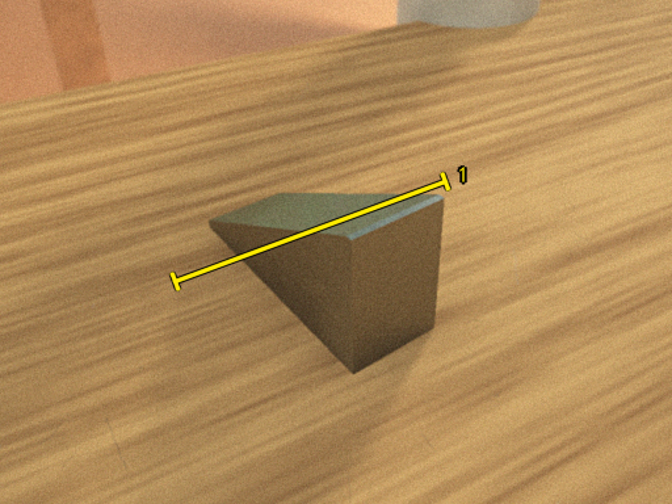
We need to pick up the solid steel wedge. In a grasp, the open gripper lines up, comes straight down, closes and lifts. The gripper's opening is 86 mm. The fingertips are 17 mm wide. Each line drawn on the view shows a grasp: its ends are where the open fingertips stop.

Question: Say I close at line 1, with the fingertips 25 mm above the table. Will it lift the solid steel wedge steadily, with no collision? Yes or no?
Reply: Yes
